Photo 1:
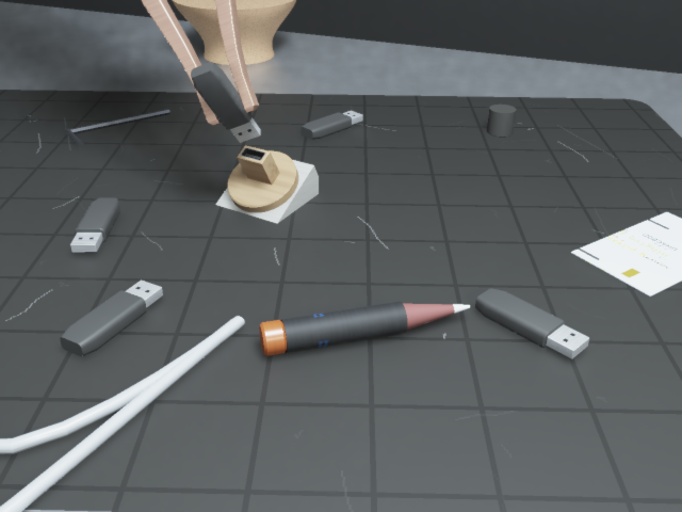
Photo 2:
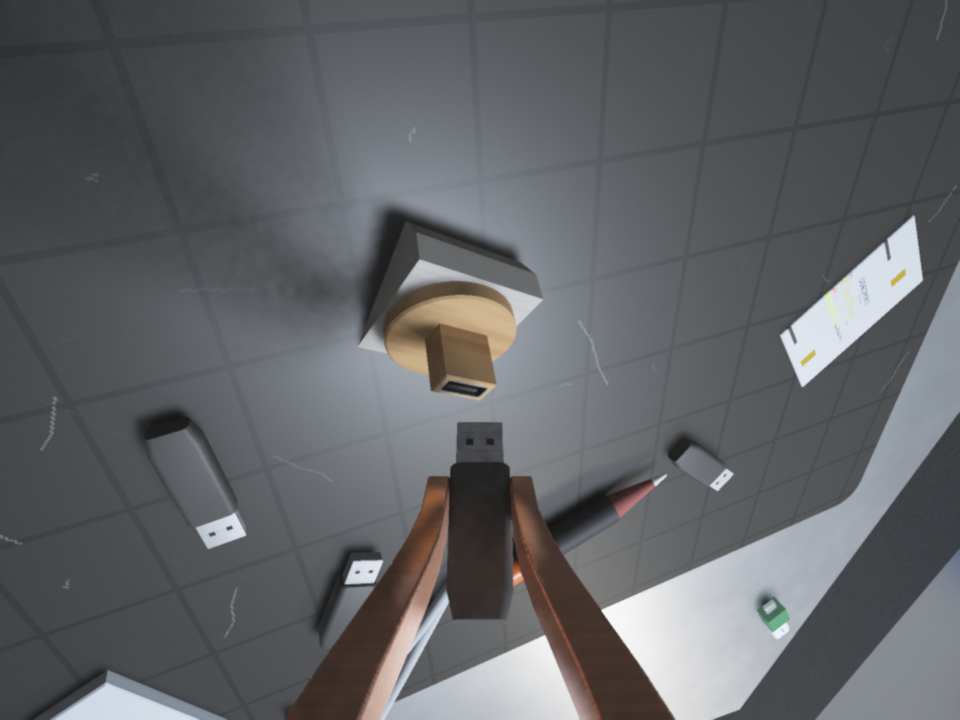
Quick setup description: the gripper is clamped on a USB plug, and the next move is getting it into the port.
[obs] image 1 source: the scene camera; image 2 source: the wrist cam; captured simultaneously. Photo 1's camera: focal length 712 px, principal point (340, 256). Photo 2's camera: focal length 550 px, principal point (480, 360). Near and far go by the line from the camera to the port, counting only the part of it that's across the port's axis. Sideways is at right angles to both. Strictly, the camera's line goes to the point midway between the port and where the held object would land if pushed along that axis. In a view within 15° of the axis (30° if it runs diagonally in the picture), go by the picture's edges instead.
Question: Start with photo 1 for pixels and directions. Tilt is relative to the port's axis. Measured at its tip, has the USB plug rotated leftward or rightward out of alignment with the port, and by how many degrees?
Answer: Rightward, 8°

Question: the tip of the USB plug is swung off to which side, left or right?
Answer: right

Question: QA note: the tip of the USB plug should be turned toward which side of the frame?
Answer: Left

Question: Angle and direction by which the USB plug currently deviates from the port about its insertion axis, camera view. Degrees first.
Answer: 33° counterclockwise

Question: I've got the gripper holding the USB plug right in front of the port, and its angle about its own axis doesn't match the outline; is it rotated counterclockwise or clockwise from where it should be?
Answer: It's rotated 33° counterclockwise from where it should be.

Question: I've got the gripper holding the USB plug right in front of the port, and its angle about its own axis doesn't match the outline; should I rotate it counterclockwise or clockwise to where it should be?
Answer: Rotate it 33° clockwise.

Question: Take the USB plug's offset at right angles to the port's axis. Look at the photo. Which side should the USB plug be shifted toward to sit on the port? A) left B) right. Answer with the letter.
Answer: A

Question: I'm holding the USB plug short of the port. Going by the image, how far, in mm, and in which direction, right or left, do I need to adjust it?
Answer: 3 mm, left
